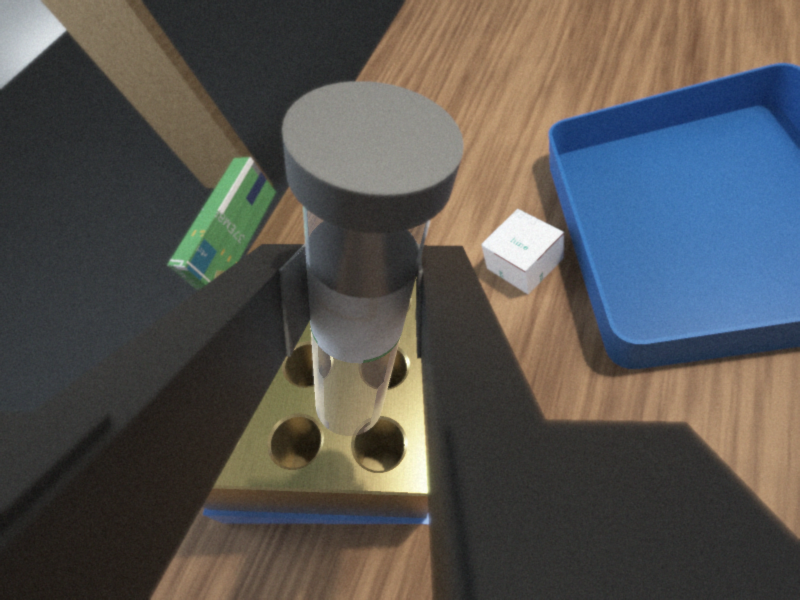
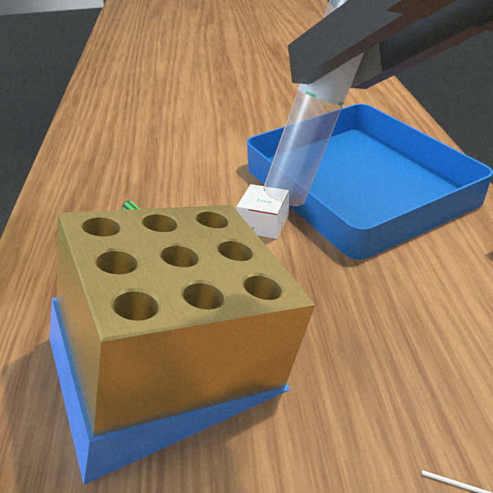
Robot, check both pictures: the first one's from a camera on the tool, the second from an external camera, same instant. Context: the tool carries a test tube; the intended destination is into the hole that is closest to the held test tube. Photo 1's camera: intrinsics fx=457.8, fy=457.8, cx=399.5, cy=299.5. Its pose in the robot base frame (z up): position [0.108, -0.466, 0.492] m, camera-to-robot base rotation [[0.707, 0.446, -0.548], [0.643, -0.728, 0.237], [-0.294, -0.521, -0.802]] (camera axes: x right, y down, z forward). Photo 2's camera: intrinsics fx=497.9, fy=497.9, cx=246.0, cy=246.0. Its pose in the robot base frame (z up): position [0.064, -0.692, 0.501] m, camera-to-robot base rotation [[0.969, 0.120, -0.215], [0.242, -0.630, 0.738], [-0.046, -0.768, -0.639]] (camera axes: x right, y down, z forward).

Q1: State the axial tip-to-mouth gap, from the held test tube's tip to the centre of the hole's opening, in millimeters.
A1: 67.5 mm
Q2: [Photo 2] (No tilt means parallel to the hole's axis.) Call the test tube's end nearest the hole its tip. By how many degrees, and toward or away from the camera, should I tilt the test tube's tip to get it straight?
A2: 7 degrees, away from the camera.
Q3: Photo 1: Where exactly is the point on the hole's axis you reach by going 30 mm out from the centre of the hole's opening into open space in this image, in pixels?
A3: [376, 424]
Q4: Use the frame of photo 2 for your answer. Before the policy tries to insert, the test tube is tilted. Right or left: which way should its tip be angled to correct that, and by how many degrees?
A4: Right, 4 degrees
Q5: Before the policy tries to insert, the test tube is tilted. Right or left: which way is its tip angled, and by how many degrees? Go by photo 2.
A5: Left, 4 degrees
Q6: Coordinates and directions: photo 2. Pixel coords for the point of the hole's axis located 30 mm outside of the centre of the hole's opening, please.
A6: [274, 247]
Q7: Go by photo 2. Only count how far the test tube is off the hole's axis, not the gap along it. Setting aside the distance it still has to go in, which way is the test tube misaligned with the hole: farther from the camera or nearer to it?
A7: Nearer
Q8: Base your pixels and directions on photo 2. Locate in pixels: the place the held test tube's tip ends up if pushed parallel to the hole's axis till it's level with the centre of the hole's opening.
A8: [256, 291]
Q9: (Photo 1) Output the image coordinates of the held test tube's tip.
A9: [349, 404]
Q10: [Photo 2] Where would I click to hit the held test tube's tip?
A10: [283, 196]
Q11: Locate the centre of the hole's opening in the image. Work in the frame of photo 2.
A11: [263, 285]
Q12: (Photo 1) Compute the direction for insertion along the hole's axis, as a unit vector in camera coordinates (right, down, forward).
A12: [0.01, 0.54, 0.84]
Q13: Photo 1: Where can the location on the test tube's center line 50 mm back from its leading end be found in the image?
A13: [356, 334]
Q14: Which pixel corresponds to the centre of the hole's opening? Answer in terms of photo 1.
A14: [379, 443]
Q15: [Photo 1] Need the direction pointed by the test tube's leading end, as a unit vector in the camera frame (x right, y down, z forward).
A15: [-0.13, 0.57, 0.81]
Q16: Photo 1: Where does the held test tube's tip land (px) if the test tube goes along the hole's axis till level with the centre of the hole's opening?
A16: [363, 451]
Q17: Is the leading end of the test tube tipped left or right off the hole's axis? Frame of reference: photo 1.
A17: left
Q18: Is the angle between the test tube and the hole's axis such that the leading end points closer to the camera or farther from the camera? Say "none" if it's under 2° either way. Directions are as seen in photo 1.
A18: none
